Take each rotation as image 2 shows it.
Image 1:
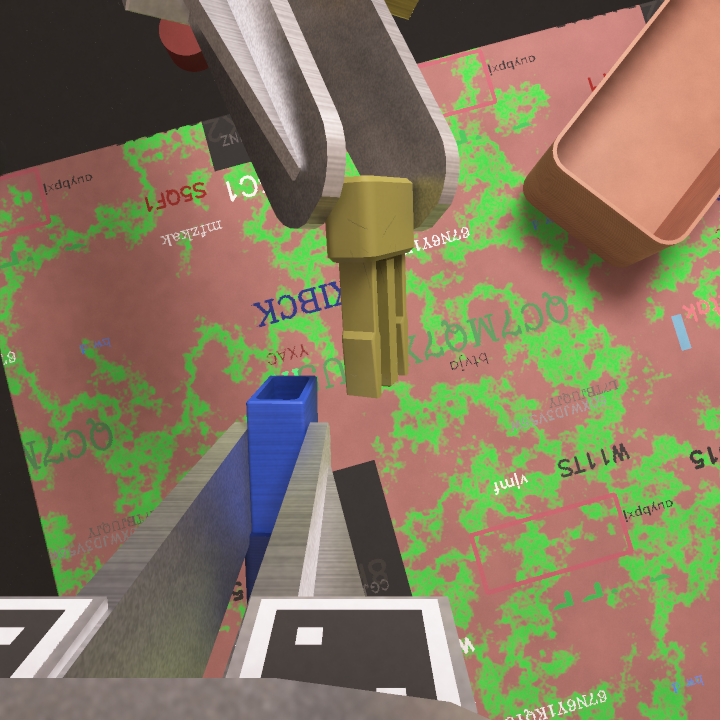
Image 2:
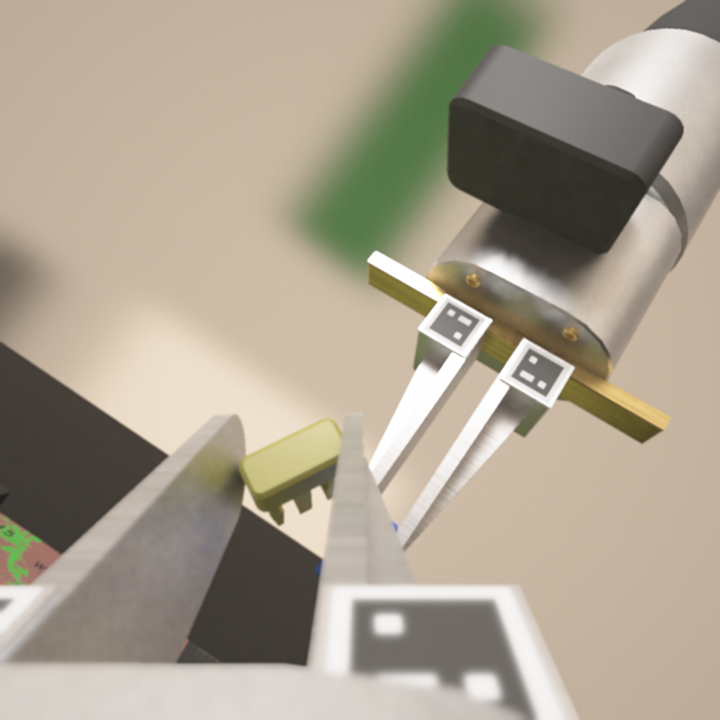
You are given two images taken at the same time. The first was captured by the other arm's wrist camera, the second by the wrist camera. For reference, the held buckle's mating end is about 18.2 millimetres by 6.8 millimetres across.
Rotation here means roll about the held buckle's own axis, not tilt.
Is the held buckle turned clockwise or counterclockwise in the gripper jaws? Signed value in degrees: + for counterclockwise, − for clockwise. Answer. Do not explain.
29
